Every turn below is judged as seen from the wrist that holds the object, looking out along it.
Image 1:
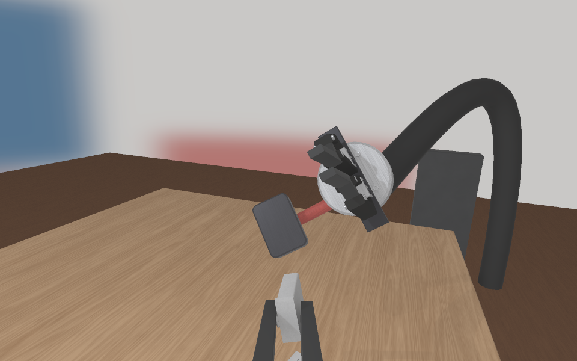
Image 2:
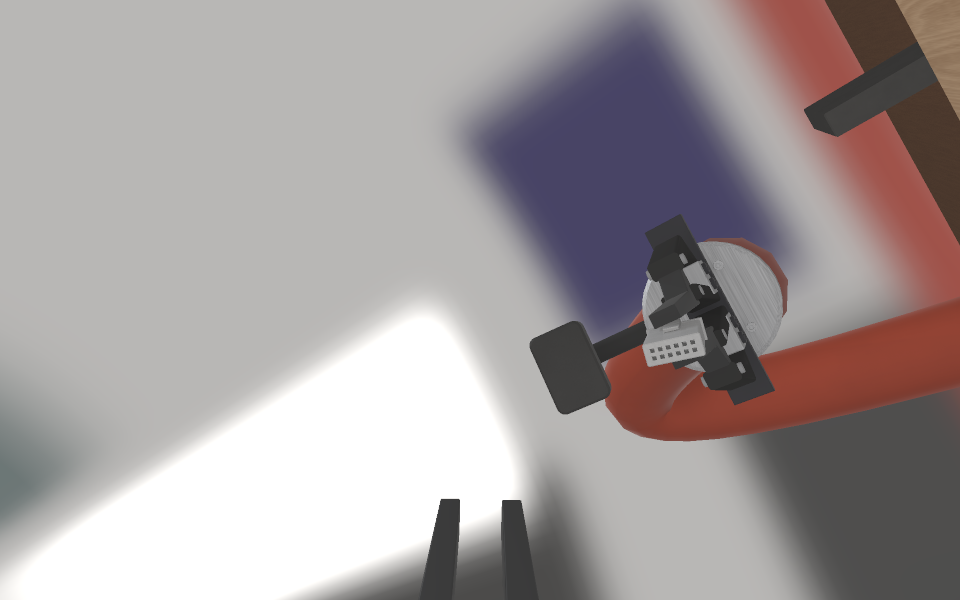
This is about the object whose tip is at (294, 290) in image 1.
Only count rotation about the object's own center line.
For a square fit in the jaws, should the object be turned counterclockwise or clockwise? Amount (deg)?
Clockwise, 12 degrees
